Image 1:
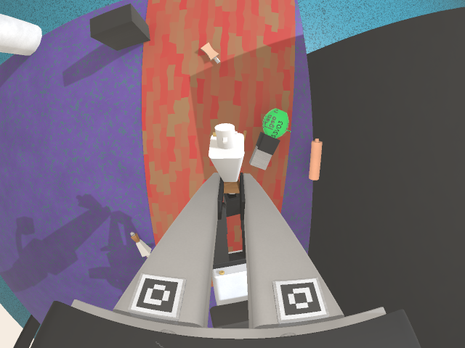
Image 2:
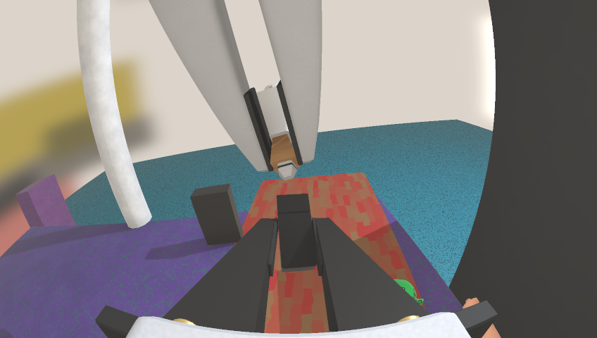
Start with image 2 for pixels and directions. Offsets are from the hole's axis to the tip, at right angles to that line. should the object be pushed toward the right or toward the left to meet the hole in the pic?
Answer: toward the right
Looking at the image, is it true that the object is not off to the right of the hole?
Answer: Yes
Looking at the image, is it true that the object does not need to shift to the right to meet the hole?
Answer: No
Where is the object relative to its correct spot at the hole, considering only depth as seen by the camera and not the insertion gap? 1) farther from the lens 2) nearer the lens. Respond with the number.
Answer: 2
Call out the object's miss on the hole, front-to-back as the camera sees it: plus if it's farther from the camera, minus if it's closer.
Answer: -3 mm
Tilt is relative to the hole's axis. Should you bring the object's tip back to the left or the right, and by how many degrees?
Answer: The left, 4.4°
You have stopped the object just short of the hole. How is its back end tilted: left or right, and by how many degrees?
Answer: Left, 4.4°
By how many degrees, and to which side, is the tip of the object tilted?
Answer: 4.4° to the right
